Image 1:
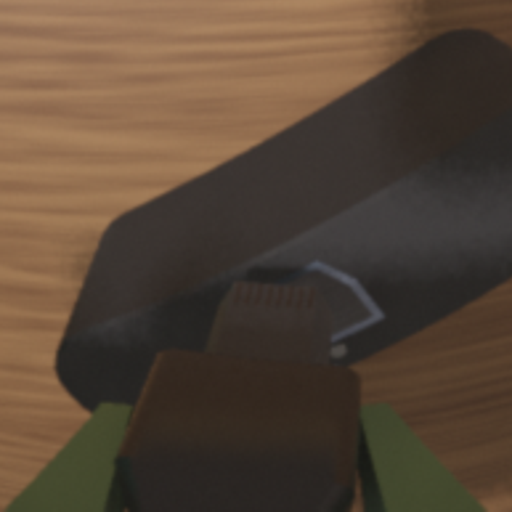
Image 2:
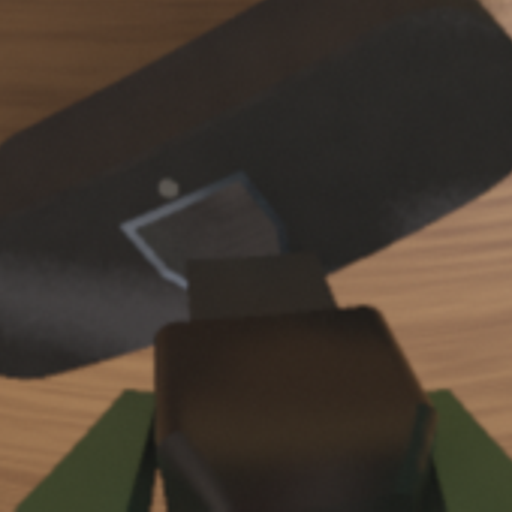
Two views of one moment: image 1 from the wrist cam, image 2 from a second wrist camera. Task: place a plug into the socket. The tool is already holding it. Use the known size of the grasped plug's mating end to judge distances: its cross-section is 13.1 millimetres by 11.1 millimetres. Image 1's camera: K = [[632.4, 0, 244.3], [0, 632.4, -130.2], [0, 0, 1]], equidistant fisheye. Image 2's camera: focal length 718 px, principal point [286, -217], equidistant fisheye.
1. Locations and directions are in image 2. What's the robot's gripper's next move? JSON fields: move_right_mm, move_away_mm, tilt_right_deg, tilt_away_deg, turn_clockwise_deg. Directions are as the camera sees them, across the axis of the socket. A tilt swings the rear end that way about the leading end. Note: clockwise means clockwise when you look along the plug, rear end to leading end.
{"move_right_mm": -4.4, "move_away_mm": -3.3, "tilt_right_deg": -9, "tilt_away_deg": 6, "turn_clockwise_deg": -32}

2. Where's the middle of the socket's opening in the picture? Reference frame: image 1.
[305, 312]

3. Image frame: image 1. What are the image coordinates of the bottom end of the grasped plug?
[276, 315]

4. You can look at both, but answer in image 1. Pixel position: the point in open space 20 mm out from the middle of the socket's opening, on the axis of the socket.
[321, 427]

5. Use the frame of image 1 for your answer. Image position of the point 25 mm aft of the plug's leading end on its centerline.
[238, 491]

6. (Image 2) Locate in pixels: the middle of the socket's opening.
[215, 243]

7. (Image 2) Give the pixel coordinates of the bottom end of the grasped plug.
[251, 297]

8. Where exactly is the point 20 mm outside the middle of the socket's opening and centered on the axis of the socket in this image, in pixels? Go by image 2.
[195, 371]

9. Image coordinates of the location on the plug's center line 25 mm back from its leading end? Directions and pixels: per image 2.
[294, 466]

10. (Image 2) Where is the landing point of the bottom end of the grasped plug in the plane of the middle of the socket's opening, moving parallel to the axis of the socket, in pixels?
[253, 270]

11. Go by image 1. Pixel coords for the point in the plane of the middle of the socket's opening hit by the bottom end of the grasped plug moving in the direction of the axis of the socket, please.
[274, 291]

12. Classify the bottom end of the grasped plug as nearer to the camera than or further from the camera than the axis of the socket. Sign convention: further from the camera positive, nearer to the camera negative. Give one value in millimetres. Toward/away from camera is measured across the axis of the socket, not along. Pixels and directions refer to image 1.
-4.2

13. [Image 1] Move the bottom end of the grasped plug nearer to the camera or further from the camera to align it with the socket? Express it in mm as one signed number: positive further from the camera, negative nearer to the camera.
4.2

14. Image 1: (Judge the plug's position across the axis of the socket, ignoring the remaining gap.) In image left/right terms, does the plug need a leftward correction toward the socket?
No

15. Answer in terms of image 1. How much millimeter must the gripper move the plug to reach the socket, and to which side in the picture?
3.6 mm to the right
